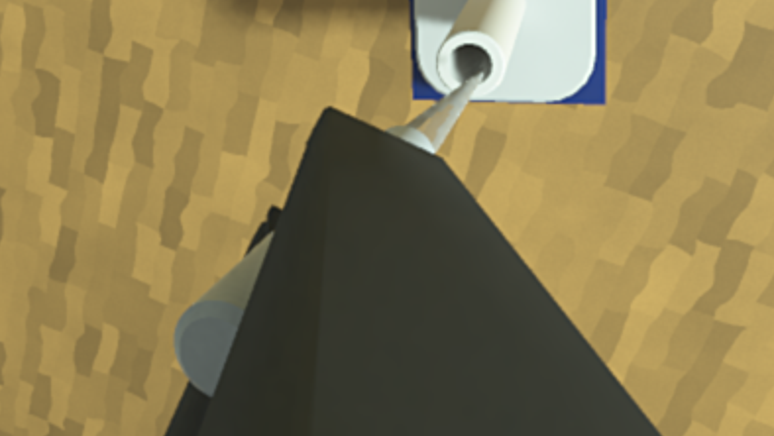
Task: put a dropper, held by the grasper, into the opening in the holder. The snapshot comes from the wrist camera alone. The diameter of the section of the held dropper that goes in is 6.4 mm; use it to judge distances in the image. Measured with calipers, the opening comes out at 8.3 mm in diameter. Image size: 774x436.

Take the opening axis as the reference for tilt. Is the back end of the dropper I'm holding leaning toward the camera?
Yes.
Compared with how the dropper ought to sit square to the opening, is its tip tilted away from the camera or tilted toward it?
Away from the camera
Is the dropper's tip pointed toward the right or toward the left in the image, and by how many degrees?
Toward the right, 5.3°
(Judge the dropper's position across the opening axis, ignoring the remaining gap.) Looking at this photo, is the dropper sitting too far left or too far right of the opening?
It's sitting too far right.
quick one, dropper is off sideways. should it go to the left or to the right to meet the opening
to the left
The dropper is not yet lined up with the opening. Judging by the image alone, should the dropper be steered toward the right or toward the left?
Toward the left
